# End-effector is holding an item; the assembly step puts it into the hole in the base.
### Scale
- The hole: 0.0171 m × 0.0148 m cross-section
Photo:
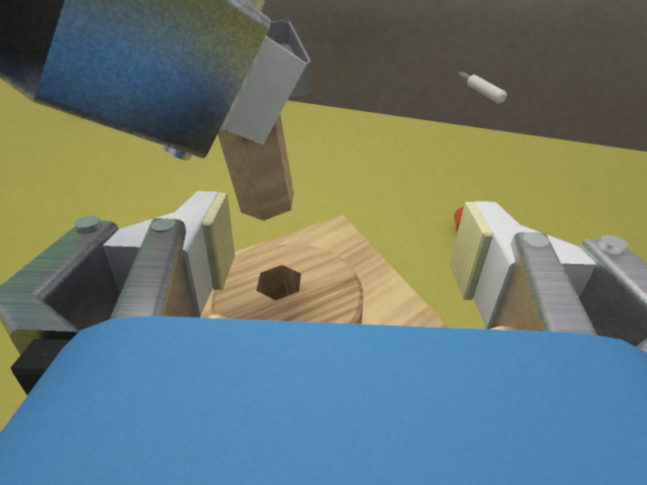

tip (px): [268, 202]
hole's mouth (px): [279, 281]
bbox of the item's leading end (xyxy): [241, 186, 293, 219]
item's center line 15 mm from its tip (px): [257, 157]
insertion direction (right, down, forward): [0.02, 0.75, 0.66]
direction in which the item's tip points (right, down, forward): [0.09, 0.73, 0.68]
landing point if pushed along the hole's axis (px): [279, 282]
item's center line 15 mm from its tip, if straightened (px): [261, 156]

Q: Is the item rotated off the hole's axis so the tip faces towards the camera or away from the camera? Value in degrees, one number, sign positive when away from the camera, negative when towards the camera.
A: 1

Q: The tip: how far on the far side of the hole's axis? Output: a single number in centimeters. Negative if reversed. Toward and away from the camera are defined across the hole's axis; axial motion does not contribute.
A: -0.01

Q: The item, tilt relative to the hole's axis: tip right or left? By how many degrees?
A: right, 4 degrees

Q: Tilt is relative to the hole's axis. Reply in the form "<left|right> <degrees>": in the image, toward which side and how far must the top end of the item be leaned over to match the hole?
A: right 4
